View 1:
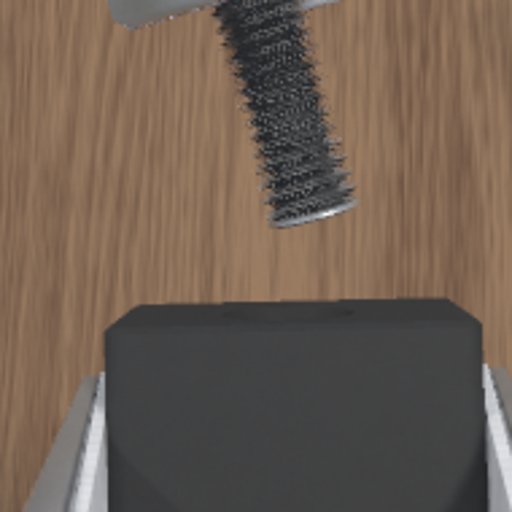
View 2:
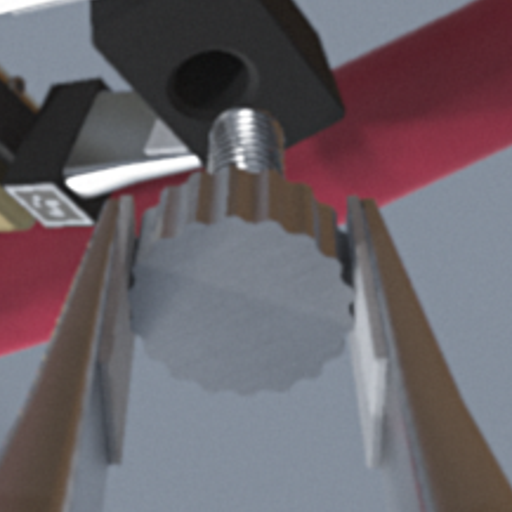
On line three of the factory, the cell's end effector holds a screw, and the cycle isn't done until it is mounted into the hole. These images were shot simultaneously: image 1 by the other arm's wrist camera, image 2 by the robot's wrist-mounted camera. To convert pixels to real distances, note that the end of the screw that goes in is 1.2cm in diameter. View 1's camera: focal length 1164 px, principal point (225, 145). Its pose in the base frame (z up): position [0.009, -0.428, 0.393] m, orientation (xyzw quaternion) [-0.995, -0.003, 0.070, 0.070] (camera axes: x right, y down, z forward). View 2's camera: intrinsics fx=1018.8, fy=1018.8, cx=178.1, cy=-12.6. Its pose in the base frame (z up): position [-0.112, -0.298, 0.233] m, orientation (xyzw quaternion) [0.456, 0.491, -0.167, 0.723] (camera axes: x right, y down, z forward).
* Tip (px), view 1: (315, 216)
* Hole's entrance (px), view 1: (288, 313)
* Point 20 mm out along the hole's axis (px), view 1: (282, 144)
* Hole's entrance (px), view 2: (212, 85)
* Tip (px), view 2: (247, 136)
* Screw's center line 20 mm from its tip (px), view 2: (243, 214)
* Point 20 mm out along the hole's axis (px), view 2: (229, 170)
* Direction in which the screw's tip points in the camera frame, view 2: [0.08, -0.42, 0.90]
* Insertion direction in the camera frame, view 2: [-0.10, -0.56, 0.82]
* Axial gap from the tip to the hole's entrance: 11.2 mm
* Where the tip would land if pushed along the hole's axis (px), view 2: (236, 91)
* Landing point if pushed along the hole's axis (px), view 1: (318, 310)
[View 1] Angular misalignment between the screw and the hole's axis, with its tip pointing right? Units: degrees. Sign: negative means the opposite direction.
14
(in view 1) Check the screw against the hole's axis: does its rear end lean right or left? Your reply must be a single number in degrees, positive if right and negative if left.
-14
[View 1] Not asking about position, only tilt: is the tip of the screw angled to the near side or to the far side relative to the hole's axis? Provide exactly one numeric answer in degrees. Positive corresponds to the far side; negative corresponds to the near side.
4
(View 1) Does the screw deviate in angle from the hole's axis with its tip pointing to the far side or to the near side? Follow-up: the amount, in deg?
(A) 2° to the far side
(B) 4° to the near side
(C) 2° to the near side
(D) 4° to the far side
D
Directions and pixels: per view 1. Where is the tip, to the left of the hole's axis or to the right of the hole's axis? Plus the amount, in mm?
3.6 mm right
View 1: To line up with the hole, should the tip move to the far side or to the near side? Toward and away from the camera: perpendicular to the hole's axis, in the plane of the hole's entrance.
Near side
